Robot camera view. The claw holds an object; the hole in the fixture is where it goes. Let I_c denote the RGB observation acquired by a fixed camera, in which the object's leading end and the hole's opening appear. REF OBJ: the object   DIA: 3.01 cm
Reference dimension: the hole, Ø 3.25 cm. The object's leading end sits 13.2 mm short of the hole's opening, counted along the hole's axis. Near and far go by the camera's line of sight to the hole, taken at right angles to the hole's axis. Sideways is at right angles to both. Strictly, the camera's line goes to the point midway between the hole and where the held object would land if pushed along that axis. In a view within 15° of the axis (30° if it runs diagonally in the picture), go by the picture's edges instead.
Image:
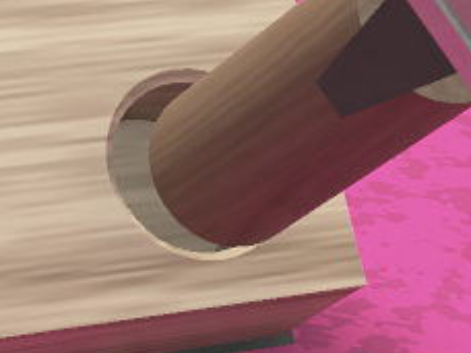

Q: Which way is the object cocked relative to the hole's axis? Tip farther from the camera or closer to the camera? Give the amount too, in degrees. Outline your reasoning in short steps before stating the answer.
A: Tip at x=226, y=166
30 mm back along its center line: x=300, y=113
If it were straight, that would be at x=300, y=113
The difference has a component of 0.0 px closer to the camera
At about 4.96 px/mm, that's 0.0 / 4.96 = 0.0 mm
Its tail end leans asin(0.0 / 30) = 0° that way
Final answer: 0°
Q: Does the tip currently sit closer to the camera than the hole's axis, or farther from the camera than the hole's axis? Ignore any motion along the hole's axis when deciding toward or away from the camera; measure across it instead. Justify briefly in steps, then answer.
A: Tip at x=226, y=166, hole at x=199, y=163
Gap along the axis ≈ 13.2 mm
Pushed straight in, it lands at x=196, y=187
Its miss has a component of 16.6 px closer to the camera
Scale that way ≈ 4.77 px/mm
Offset = 16.6 / 4.77 = 3.5 mm
Final answer: Closer
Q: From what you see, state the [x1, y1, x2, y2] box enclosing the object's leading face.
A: [149, 85, 302, 247]
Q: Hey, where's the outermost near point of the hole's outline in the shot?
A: x=135, y=209
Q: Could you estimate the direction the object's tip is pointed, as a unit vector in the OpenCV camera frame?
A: [-0.44, 0.28, 0.85]
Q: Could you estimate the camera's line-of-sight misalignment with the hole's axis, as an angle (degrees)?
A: 31°
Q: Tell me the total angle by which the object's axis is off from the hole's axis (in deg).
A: 0°
